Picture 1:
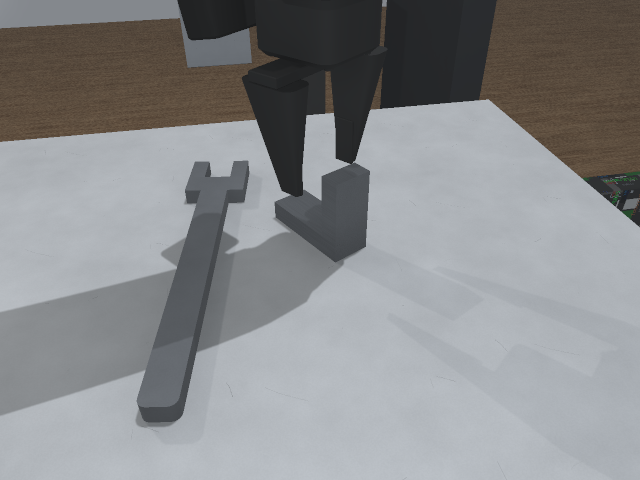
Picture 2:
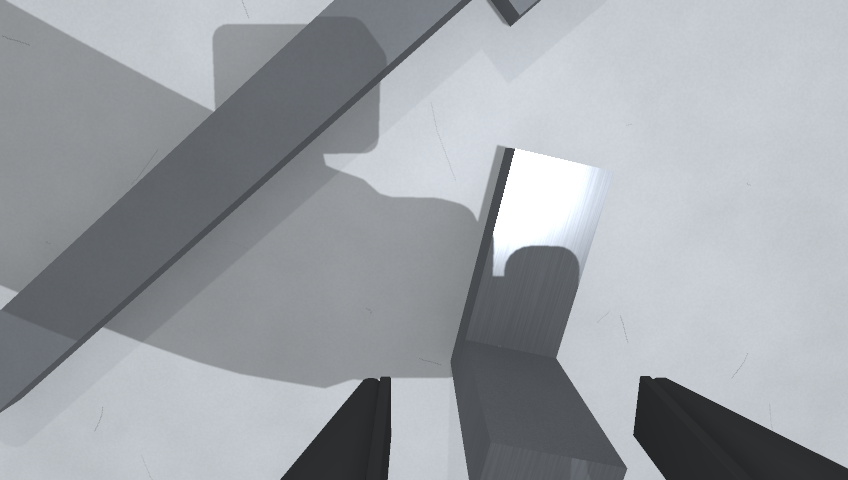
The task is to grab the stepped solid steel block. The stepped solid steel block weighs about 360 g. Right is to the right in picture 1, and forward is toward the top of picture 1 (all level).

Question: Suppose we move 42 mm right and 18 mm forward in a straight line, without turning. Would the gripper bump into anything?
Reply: Yes.
